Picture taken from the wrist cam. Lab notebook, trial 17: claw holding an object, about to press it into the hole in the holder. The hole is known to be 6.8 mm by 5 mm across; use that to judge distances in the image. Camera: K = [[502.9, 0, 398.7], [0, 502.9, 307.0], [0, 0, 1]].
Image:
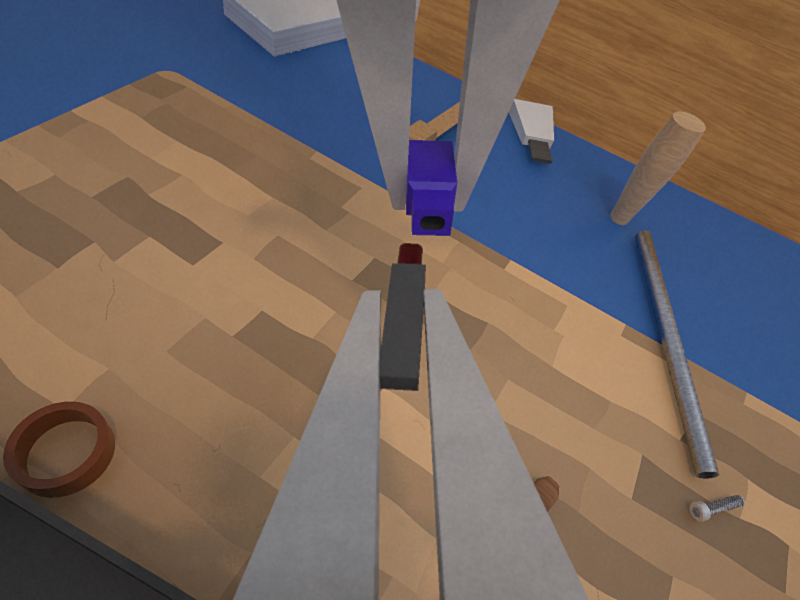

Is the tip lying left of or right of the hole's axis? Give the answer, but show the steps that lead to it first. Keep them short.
Tip at (411, 249), hole at (432, 223)
Gap along the axis ≈ 12.9 mm
Pushed straight in, it lands at (410, 216)
Its miss has a component of 21.8 px left
Scale that way ≈ 3.71 px/mm
Offset = 21.8 / 3.71 = 5.9 mm
Answer: Left
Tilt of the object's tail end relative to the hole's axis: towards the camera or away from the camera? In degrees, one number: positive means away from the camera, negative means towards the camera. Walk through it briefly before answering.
Tip at (411, 249)
30 mm back along its center line: (401, 343)
If it were straight, that would be at (413, 345)
The difference has a component of 2.7 px towards the camera
At about 2.81 px/mm, that's 2.7 / 2.81 = 1.0 mm
Its tail end leans asin(1.0 / 30) = 2° that way, so its tip points away from the camera
Answer: -2
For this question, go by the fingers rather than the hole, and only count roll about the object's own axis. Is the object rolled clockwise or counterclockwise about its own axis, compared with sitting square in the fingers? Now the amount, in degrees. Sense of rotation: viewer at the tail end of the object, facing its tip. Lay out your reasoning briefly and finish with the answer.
Across its tip, its midline runs from (399, 248) to (422, 249)
Square in the fingers, that would run from (399, 248) to (422, 249)
So it's rolled about 0°
Answer: 0°
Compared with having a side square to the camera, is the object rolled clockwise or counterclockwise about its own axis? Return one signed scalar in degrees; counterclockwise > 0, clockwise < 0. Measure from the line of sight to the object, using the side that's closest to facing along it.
+4
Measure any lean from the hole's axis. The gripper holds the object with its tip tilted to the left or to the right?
The tip is tilted to the right.
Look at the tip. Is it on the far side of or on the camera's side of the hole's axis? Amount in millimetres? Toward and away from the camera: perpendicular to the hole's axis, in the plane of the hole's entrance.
Camera's side, 2.7 mm
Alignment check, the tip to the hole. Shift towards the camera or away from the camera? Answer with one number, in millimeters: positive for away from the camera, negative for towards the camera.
+2.7
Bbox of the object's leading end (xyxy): [399, 242, 422, 255]
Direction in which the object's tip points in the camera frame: [0.08, -0.74, 0.67]
